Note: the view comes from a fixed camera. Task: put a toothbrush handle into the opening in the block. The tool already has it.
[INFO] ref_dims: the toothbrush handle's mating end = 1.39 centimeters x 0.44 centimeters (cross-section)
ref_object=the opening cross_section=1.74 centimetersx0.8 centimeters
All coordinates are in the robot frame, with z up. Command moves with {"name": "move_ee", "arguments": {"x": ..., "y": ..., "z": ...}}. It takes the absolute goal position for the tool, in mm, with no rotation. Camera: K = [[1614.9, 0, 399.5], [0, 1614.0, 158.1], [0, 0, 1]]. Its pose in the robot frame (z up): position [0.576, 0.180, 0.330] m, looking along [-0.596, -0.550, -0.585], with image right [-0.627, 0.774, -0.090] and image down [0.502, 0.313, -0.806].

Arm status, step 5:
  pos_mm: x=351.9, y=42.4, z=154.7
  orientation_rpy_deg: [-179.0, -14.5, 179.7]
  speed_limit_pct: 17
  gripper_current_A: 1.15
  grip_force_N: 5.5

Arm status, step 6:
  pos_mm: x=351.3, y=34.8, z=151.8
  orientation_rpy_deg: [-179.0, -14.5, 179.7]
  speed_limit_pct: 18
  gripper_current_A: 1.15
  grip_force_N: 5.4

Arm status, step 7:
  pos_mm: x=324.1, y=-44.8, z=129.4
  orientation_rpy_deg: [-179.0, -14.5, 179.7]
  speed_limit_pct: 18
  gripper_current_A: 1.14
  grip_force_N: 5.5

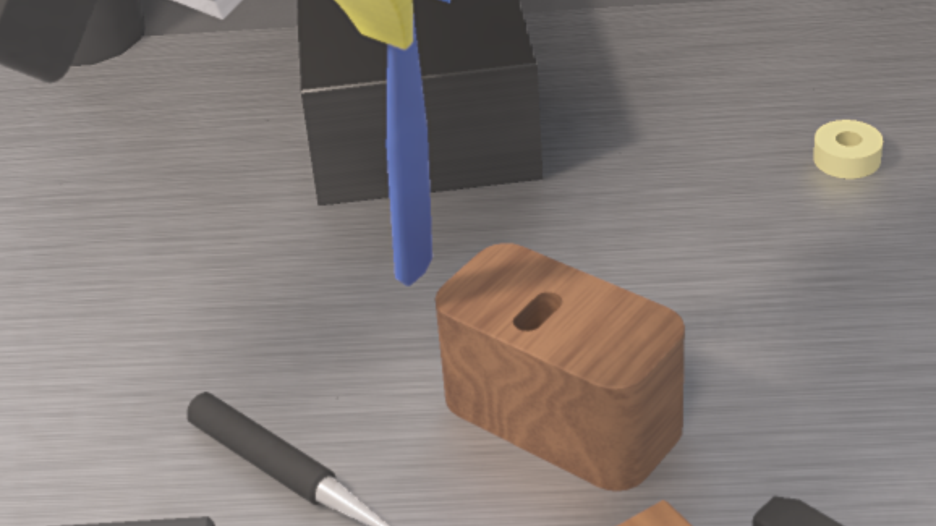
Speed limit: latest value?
18%
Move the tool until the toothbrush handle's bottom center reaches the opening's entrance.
{"name": "move_ee", "arguments": {"x": 309.9, "y": -14.3, "z": 121.2}}
